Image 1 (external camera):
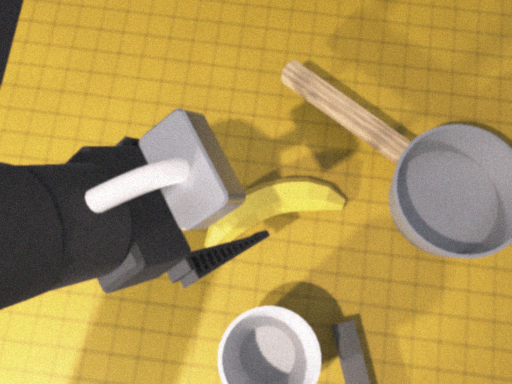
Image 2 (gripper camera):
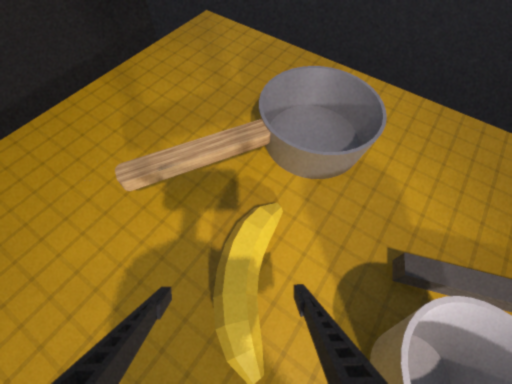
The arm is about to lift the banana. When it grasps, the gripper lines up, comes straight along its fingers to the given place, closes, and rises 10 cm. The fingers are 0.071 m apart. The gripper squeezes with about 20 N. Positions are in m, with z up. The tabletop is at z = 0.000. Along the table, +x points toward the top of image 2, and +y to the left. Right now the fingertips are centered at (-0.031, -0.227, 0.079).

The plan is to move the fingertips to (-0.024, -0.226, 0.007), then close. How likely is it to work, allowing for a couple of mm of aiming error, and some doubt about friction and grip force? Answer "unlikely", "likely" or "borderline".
likely
